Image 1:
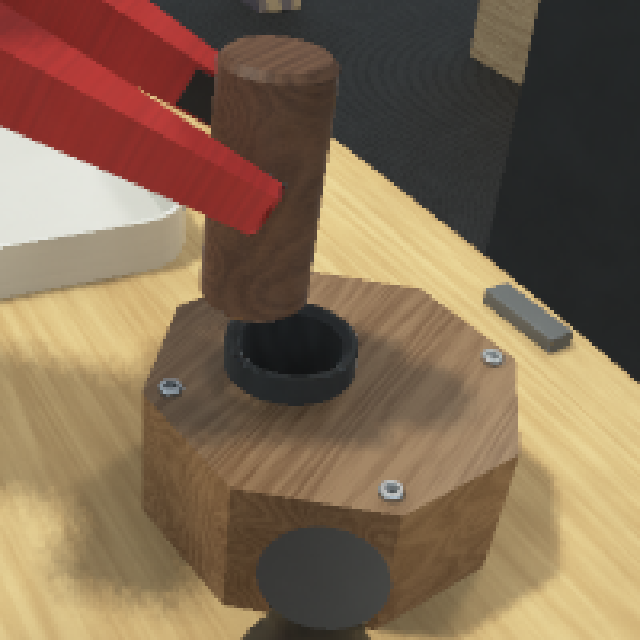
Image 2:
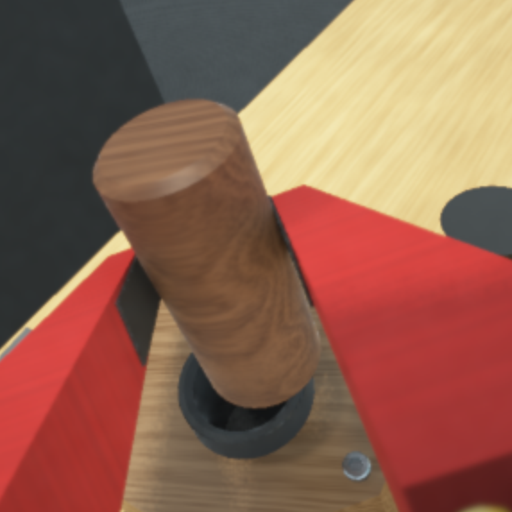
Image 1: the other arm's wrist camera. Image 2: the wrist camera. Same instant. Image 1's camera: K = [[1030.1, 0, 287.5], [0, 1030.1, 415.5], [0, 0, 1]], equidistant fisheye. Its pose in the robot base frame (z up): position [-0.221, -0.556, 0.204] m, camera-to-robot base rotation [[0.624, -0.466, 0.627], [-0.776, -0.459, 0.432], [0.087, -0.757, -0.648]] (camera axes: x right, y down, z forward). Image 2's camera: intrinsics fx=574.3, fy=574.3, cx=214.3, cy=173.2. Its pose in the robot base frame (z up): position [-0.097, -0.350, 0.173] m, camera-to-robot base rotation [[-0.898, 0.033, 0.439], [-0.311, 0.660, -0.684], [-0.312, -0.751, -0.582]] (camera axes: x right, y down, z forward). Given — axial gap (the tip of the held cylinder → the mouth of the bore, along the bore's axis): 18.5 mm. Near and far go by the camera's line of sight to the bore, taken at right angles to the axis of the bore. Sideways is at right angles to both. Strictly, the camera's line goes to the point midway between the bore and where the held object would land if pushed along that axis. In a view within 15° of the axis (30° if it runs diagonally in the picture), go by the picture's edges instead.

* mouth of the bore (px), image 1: [292, 338]
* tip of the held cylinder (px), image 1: [253, 295]
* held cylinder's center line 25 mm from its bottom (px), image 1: [262, 211]
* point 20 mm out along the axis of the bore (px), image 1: [299, 277]
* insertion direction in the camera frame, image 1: [-0.09, 0.76, 0.65]
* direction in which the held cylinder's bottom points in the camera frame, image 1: [-0.11, 0.76, 0.64]
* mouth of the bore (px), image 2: [240, 375]
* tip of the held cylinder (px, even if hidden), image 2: [264, 357]
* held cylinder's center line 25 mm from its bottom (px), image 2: [233, 290]
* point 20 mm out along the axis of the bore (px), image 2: [218, 333]
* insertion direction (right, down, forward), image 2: [0.31, 0.75, 0.58]
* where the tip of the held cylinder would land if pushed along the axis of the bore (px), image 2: [283, 397]
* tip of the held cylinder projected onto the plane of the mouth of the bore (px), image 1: [248, 351]
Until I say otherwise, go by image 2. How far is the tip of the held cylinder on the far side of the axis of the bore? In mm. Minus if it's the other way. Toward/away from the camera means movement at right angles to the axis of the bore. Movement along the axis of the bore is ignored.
-12
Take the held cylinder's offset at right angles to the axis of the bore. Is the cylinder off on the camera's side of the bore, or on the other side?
the camera's side
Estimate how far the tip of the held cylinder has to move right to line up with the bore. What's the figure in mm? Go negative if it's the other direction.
-8
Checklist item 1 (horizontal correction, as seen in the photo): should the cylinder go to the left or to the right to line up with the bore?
Left
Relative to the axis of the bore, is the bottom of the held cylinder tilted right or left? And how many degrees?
0°
